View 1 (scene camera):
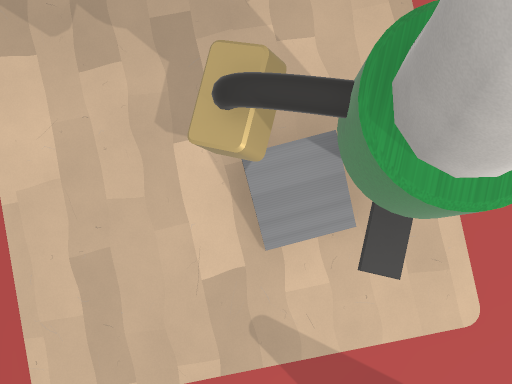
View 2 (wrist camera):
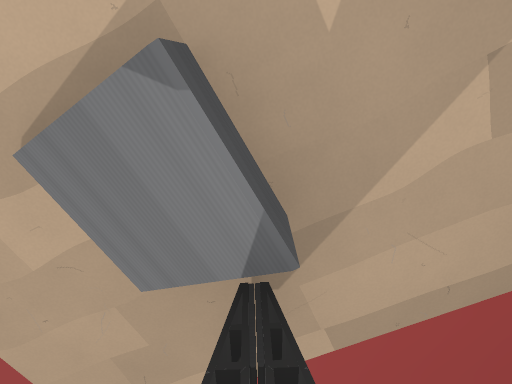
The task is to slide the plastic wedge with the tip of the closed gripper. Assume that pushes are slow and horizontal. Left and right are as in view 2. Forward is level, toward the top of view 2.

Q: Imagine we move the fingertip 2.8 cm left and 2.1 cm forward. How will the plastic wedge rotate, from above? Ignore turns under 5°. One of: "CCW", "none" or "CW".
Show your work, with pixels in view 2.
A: The push goes from (254, 300) to (159, 247).
In view 2, it goes mostly left.
The center of mass is at (175, 186). Projected to the push's height, it's at (178, 181).
The push's line passes below the center of mass.
Pushing left, below the center of mass, turns it clockwise.
Answer: CW
